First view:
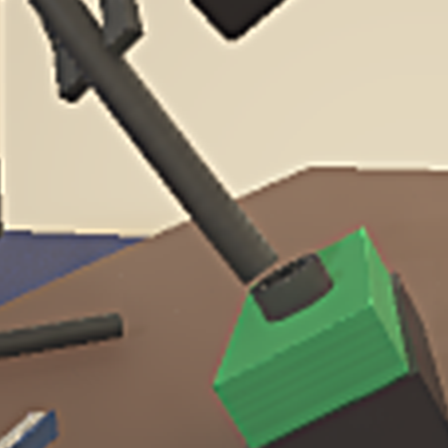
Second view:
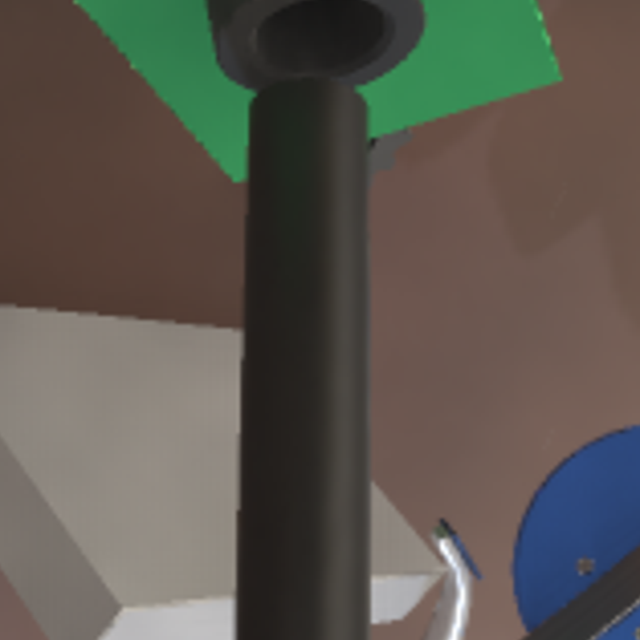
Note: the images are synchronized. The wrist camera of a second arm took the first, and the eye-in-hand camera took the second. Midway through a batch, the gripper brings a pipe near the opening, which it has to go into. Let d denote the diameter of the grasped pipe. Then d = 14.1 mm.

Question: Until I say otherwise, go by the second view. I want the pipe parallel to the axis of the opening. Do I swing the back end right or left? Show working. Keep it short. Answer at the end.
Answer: Tip at (308, 110)
50 mm back along its center line: (304, 514)
If it were straight, that would be at (391, 507)
The difference has a component of 86.1 px left
At about 9.53 px/mm, that's 86.1 / 9.53 = 9.0 mm
Its back end leans asin(9.0 / 50) = 10° that way, so its tip points right
So: right
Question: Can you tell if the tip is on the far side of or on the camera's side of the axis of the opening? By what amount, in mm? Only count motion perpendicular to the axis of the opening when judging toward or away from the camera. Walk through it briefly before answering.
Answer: The second view: tip at (308, 110), opening at (321, 40)
The first view: tip at (261, 271), opening at (283, 272)
Let g be the gap along the axis, d the offset away from the second view's camera, and s the offset to the right in the second view
s ≈ -3.2 mm
In the second view it looks 7.9 mm out along the axis: 0.82 g + 0.57 d + 0.01 s = 7.9
In the first view it looks 3.6 mm out along the axis: 0.98 g - 0.17 d - 0.07 s = 3.6
Solving: g = 4.7 mm, d = 7.2 mm
So: far side, 7.2 mm
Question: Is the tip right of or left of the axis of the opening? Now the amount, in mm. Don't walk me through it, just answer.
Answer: left, 3.2 mm
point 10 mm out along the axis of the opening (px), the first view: (268, 245)
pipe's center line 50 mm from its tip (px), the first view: (161, 142)
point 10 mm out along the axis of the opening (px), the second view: (337, 110)
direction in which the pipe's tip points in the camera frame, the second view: [0.02, -0.96, 0.30]
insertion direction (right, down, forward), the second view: [-0.16, -0.94, 0.30]
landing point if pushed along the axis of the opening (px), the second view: (301, 78)
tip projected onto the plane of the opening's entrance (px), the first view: (269, 284)
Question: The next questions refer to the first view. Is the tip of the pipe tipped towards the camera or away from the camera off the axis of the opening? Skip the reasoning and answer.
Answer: towards
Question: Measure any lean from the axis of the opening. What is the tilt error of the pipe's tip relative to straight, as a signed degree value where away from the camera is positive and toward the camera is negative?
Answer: -5°
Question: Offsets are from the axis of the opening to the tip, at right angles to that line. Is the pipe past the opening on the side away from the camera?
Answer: No
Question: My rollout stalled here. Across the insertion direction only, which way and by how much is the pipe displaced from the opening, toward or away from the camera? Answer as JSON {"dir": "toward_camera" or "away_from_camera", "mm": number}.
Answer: {"dir": "toward_camera", "mm": 5.3}
